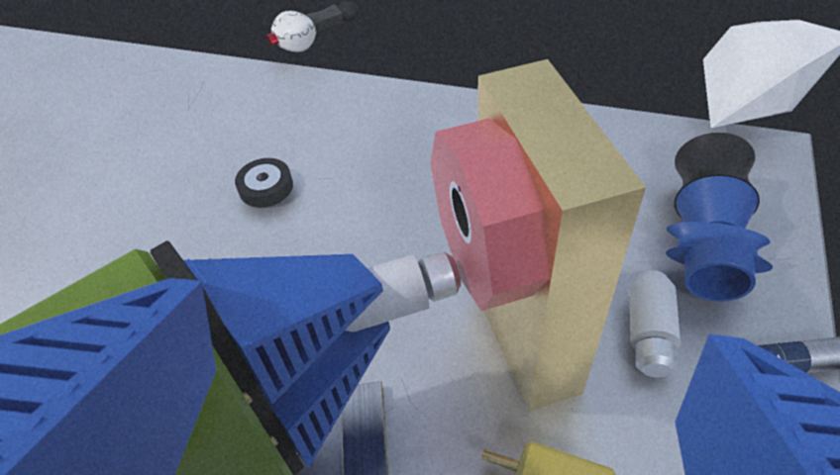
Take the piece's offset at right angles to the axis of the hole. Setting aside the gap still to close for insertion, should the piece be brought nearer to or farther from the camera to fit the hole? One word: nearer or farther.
nearer

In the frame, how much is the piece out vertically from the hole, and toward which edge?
20 mm, toward the bottom edge

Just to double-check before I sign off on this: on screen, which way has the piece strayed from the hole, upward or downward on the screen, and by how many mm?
Downward, 20 mm

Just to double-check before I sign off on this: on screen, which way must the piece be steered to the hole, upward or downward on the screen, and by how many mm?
Upward, 20 mm
